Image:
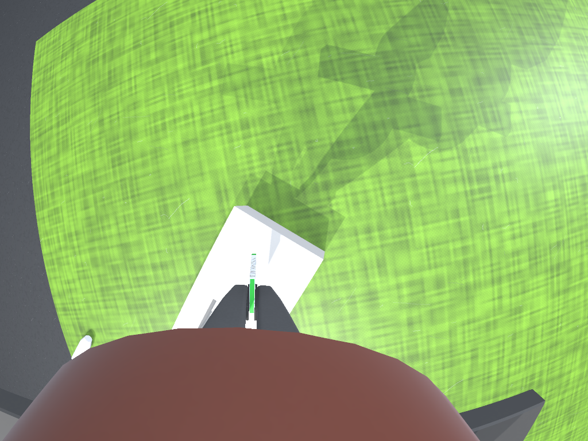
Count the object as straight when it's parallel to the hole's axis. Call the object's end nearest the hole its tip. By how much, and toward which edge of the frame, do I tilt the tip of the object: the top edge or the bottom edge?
7° toward the bottom edge

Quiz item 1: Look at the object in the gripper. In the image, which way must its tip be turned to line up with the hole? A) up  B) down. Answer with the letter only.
B

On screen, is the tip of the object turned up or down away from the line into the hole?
up

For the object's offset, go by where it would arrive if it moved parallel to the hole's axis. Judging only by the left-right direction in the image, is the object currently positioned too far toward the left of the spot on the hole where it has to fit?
No

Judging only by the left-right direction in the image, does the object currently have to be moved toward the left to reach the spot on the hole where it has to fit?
Yes

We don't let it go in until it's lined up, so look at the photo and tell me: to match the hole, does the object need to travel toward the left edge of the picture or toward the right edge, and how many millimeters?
Toward the left edge, 31.6 mm

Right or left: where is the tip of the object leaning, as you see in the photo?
left

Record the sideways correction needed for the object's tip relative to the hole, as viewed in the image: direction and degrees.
Right, 13°

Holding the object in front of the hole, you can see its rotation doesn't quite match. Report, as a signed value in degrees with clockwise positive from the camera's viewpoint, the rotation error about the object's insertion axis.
-27 degrees

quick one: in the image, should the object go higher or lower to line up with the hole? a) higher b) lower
b

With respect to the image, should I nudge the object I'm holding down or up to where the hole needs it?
down

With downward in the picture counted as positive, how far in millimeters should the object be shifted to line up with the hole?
+28.0 mm
